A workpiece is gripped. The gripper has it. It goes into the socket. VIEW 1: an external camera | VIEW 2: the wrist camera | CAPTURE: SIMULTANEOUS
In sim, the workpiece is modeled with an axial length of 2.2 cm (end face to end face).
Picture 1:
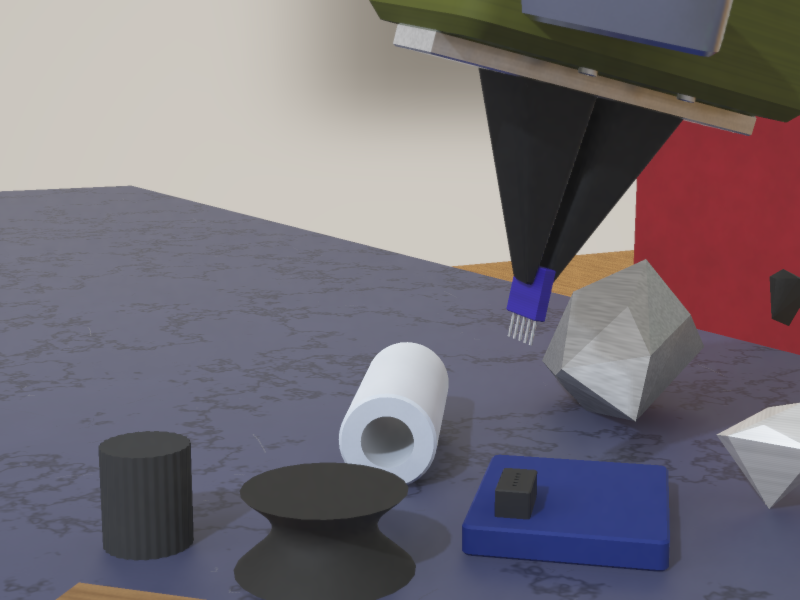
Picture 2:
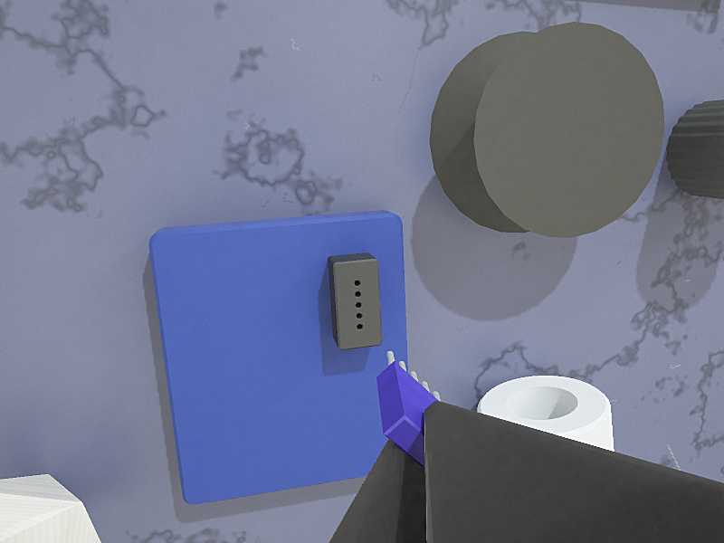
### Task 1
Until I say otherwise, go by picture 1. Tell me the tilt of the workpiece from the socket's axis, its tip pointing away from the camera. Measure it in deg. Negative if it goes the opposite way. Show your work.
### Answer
If it were straight, the workpiece would be seen about 78° from end-on
It's seen about 81° from end-on
Its back end leans 81 - 78 = 3° away from the camera, so its tip points towards the camera
Answer: -3
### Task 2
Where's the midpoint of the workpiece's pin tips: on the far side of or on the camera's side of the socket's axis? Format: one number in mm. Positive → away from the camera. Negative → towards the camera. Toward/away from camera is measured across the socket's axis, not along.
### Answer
0.0
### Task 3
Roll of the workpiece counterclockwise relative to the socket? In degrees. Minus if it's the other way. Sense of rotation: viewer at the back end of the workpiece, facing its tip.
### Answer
+43
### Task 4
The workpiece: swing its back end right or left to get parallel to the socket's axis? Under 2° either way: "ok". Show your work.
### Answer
Tip at (519, 340)
10 mm back along its center line: (527, 306)
If it were straight, that would be at (520, 306)
The difference has a component of 6.7 px right
At about 3.53 px/mm, that's 6.7 / 3.53 = 1.9 mm
Its back end leans asin(1.9 / 10) = 11° that way, so its tip points left
Answer: Left
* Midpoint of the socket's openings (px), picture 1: (516, 479)
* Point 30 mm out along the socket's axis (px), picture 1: (518, 379)
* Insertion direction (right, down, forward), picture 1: [0.00, 0.98, 0.18]
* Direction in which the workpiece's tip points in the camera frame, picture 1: [-0.20, 0.97, 0.14]
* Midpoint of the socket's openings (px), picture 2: (358, 305)
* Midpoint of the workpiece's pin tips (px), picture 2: (412, 374)
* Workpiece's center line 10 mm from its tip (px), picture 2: (421, 407)
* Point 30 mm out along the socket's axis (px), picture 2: (393, 349)
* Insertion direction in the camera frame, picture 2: [-0.21, -0.20, 0.96]
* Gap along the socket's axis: 41.5 mm
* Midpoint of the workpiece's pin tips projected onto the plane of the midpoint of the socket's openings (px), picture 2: (358, 305)
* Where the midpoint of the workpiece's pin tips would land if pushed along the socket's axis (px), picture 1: (516, 479)
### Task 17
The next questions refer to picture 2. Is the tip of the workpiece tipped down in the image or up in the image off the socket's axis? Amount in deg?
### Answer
Up, 5°
